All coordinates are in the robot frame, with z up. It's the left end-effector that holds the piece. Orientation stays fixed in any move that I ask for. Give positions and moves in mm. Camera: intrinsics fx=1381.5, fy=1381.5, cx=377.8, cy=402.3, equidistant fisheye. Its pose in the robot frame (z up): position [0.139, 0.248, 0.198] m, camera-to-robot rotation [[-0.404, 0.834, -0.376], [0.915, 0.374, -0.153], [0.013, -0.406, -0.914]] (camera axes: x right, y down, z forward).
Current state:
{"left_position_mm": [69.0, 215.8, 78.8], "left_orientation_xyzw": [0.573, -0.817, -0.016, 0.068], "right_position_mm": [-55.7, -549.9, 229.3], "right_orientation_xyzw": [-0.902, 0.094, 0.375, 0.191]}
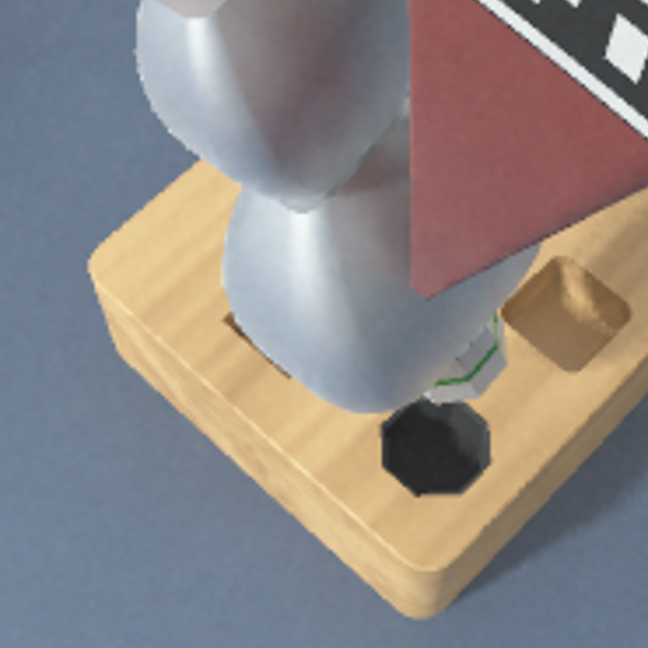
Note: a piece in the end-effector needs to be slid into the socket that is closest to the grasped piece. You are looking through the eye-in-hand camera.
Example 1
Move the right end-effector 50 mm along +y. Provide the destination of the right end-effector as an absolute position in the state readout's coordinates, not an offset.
[-55.7, -499.9, 229.3]
